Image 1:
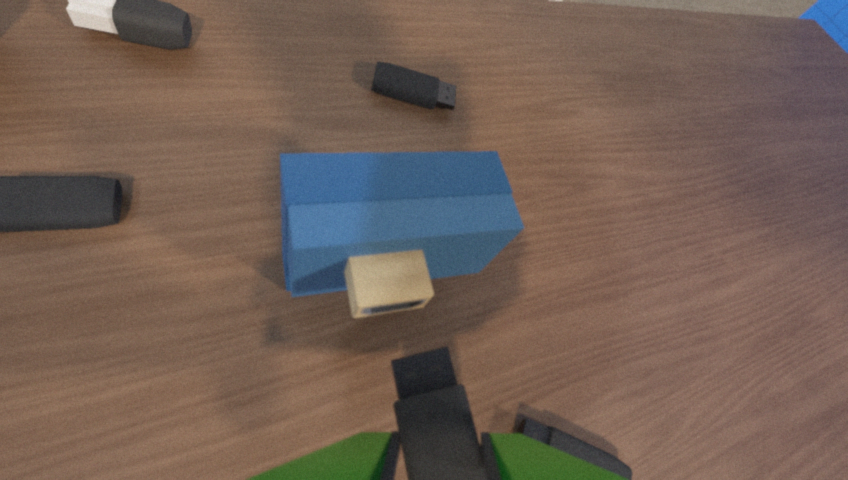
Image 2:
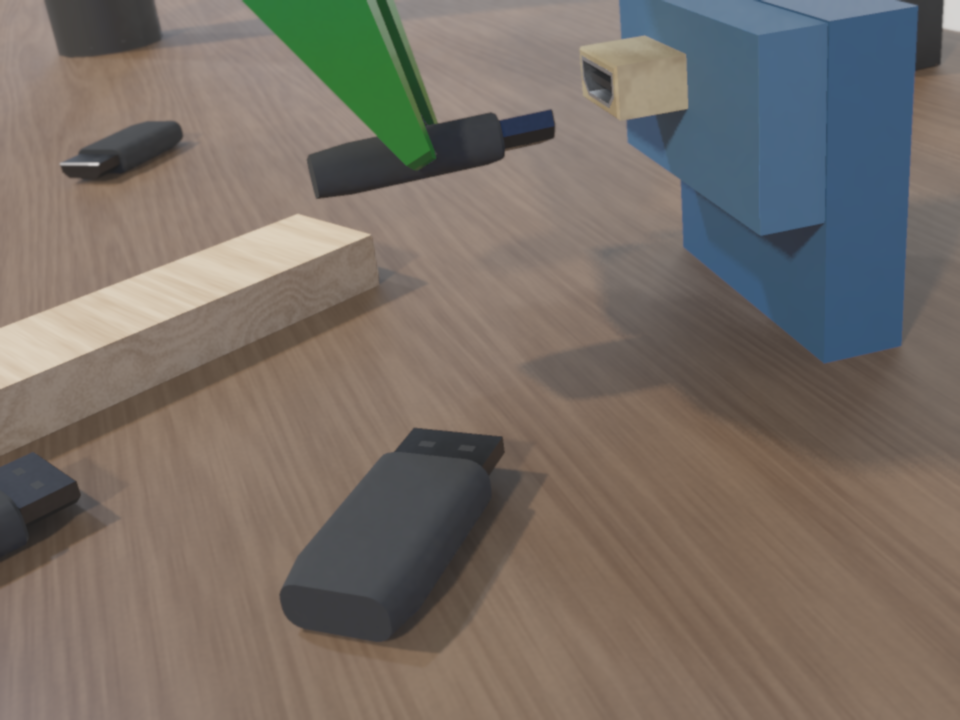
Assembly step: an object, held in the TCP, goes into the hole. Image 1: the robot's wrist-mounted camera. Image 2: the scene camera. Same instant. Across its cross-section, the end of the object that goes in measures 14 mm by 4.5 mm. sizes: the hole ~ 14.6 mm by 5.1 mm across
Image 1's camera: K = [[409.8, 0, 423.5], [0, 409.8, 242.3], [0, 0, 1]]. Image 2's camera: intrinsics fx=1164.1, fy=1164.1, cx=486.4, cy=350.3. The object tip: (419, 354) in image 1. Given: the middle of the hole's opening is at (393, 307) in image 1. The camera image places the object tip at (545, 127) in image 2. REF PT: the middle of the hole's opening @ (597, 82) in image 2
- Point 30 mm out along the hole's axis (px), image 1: (423, 443)
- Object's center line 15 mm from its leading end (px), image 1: (434, 419)
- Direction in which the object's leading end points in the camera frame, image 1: [-0.23, -0.90, 0.36]
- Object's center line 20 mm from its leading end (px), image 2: (427, 152)
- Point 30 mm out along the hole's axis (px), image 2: (424, 113)
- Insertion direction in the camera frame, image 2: [0.96, -0.20, 0.17]
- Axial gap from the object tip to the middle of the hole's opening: 0.0112 m
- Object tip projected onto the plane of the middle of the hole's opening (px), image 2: (609, 115)
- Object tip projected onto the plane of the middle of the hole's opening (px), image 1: (409, 309)
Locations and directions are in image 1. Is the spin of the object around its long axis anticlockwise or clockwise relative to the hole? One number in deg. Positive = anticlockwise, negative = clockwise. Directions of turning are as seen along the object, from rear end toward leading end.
19.3
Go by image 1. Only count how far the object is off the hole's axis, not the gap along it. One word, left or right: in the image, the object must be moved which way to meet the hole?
left
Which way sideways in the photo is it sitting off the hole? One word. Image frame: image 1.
right
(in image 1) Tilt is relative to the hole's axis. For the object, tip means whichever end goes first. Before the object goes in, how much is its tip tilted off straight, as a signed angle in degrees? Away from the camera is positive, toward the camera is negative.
-1.9°
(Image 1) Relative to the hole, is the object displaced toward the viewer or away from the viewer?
Away from the viewer
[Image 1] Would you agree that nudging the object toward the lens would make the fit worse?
No
